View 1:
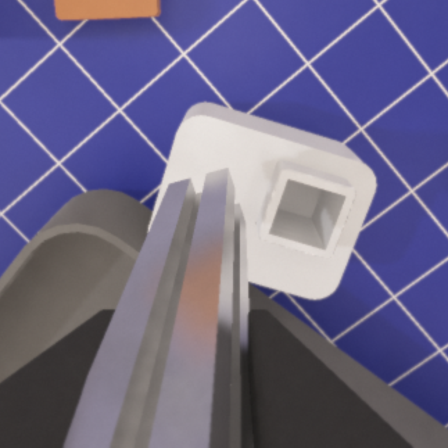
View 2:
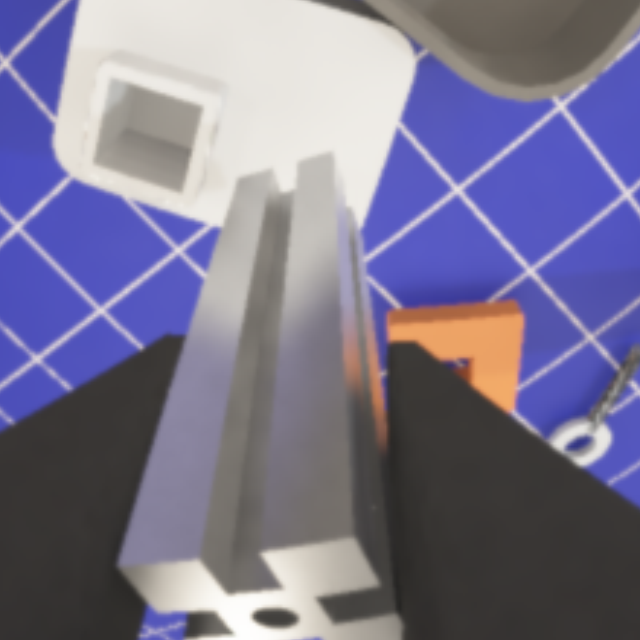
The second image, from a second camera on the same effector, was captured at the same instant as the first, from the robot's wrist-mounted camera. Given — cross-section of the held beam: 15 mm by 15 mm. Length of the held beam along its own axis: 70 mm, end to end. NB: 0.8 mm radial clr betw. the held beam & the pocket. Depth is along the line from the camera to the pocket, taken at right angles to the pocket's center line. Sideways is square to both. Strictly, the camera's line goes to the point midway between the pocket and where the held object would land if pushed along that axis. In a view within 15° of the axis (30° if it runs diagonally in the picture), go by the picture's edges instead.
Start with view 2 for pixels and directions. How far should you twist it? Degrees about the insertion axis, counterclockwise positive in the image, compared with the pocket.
-34
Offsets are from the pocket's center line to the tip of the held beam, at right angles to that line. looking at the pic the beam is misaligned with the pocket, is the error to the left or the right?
to the right
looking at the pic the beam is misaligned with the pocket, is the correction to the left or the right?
to the left
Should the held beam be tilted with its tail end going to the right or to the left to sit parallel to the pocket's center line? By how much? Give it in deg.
0°
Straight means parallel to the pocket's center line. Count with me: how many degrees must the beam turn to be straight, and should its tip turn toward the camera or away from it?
2 degrees, toward the camera.
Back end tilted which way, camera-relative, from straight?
Toward the camera.
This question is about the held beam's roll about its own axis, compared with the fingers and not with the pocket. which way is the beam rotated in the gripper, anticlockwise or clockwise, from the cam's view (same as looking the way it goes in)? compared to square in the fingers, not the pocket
anticlockwise
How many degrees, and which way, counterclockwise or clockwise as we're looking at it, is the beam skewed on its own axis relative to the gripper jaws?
17 degrees counterclockwise
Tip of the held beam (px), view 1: [207, 203]
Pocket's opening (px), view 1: [307, 215]
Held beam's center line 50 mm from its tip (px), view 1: [178, 380]
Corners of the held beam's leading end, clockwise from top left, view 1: [168, 183], [228, 167], [245, 223], [187, 238]
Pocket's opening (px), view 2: [146, 136]
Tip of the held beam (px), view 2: [300, 208]
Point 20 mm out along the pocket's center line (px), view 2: [108, 183]
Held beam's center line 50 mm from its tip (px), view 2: [285, 432]
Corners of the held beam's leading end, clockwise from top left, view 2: [238, 177], [333, 150], [362, 236], [270, 261]
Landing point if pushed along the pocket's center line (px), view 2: [304, 181]
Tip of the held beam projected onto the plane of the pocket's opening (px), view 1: [209, 188]
